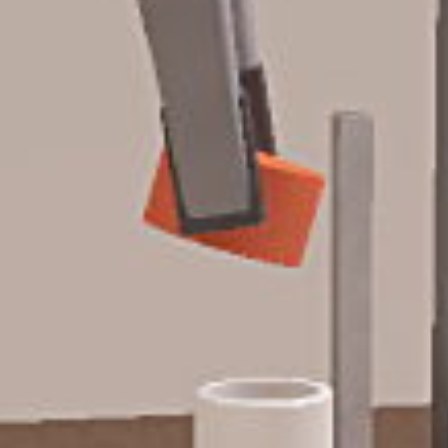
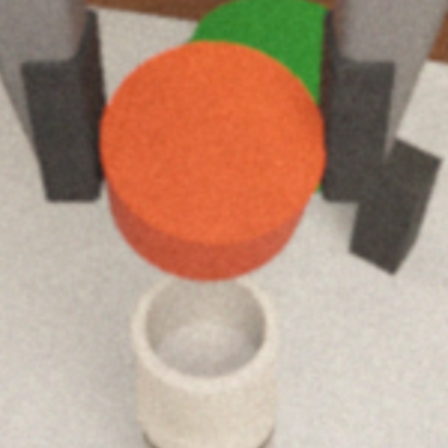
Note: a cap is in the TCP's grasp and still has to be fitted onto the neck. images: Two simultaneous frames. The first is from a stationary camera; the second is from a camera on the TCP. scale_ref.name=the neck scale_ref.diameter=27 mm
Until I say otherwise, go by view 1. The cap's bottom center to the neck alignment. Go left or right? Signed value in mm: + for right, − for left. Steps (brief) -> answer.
Bottom at (221, 243), neck at (264, 390)
Gap along the axis ≈ 28.4 mm
Pushed straight on, it lands at (222, 390)
Its miss has a component of 41.7 px left
Scale that way ≈ 5.16 px/mm
Offset = 41.7 / 5.16 = 8.1 mm
Final answer: +8.1

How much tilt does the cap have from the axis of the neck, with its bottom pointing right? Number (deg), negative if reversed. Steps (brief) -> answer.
Bottom at (221, 243)
10 mm back along its center line: (236, 192)
If it were straight, that would be at (221, 190)
The difference has a component of 15.1 px right
At about 5.26 px/mm, that's 15.1 / 5.26 = 2.9 mm
Its back end leans asin(2.9 / 10) = 17° that way, so its bottom points left
Final answer: -17

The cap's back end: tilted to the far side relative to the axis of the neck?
Yes
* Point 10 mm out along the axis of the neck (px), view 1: (264, 339)
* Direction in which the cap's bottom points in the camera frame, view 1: [-0.28, 0.93, 0.25]
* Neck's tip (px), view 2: (205, 324)
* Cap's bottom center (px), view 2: (206, 187)
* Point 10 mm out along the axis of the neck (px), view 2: (205, 294)
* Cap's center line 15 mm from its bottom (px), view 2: (212, 144)
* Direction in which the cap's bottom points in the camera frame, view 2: [-0.16, 0.45, 0.88]
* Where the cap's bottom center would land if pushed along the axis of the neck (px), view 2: (206, 286)

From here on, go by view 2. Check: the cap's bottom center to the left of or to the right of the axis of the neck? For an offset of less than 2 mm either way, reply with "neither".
neither

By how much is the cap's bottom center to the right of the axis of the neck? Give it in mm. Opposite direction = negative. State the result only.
+0.3

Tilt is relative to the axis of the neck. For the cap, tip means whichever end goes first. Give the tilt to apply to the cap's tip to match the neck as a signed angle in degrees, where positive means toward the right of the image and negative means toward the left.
+3°
